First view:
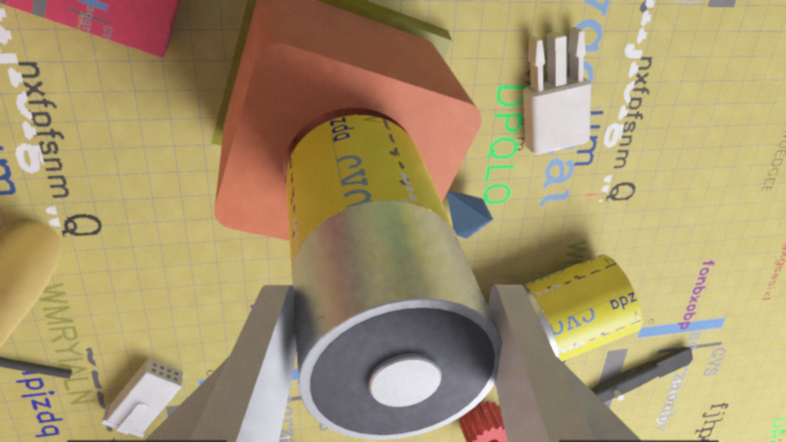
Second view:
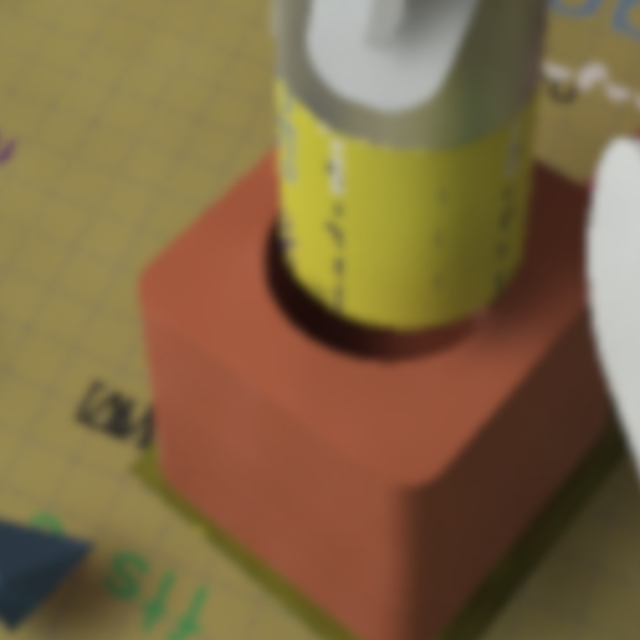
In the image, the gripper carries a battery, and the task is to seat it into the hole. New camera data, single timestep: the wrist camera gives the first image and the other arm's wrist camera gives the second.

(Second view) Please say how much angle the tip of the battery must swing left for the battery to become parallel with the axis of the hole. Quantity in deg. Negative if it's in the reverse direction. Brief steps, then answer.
Tip at (401, 229)
20 mm back along its center line: (405, 132)
If it were straight, that would be at (405, 132)
The difference has a component of 0.0 px left
At about 7.73 px/mm, that's 0.0 / 7.73 = 0.0 mm
Its tail end leans asin(0.0 / 20) = 0° that way
So: 0
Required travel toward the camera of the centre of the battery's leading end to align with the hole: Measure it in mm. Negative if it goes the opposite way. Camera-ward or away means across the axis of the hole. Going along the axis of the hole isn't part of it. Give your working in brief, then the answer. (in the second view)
The second view: tip at (401, 229), hole at (382, 261)
The first view: tip at (355, 177), hole at (351, 169)
Let g be the gap along the axis, d the offset away from the second view's camera, and s the offset to the right in the second view
s ≈ 2.6 mm
In the second view it looks 4.4 mm out along the axis: 0.61 g + 0.79 d - 0.01 s = 4.4
In the first view it looks 0.5 mm across the axis (right is positive): -1.0 d - 0.07 s = 0.5
Solving: g = 8.1 mm, d = -0.7 mm
So: -0.7
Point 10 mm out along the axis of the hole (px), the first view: (356, 190)
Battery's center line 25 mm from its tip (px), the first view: (370, 240)
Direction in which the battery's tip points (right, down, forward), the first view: [-0.18, -0.58, 0.80]
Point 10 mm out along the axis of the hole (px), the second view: (383, 216)
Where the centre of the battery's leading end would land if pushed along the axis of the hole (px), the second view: (400, 266)
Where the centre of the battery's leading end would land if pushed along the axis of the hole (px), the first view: (351, 160)
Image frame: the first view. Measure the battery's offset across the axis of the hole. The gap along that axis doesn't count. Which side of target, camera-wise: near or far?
Near.
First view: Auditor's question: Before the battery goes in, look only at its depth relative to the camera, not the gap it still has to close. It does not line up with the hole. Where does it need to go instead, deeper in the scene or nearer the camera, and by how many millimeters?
Deeper in the scene, 2.6 mm
